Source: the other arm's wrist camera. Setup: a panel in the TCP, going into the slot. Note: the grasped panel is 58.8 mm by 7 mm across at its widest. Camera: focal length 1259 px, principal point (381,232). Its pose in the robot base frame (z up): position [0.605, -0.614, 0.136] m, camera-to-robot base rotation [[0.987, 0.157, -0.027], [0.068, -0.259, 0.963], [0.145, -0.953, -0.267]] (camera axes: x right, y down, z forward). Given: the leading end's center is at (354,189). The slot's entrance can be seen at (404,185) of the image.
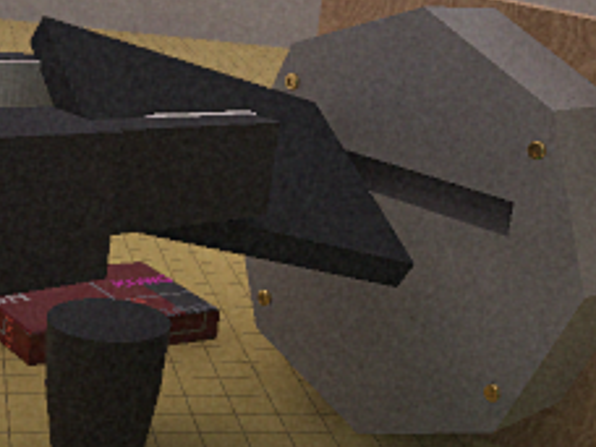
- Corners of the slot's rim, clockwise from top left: (311,139), (513,202), (507,236), (307,170)
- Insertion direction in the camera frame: [0.61, -0.13, 0.78]
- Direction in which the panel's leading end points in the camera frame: [0.75, 0.18, 0.64]
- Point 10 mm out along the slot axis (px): (378,189)
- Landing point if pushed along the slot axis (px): (393,183)
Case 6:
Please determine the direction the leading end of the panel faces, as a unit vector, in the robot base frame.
[0.75, 0.62, -0.24]
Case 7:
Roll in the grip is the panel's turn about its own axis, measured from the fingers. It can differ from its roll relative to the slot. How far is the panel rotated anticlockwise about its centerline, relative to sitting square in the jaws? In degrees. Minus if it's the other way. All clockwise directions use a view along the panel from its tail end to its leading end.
-27.8
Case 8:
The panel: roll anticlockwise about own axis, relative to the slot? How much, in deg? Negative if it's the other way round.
-25.7
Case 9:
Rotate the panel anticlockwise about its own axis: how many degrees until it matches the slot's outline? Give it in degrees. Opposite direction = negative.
25.7
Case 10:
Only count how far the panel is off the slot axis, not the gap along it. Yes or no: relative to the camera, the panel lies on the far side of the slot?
Yes
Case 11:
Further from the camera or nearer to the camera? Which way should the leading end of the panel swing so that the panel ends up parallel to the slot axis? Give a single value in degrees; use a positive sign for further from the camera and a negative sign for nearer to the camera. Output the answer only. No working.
10.1
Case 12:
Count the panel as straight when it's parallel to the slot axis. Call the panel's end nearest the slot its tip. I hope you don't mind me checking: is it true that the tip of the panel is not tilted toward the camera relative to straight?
No
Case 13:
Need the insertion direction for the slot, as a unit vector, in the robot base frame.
[0.56, 0.83, 0.00]
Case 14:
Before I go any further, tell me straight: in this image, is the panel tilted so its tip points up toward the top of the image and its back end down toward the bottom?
No
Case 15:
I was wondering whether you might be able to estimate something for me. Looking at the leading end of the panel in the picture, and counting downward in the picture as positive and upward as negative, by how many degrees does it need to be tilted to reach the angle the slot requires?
-18.9°
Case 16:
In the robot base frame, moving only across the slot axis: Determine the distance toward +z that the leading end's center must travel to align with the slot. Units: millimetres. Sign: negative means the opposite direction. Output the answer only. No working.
0
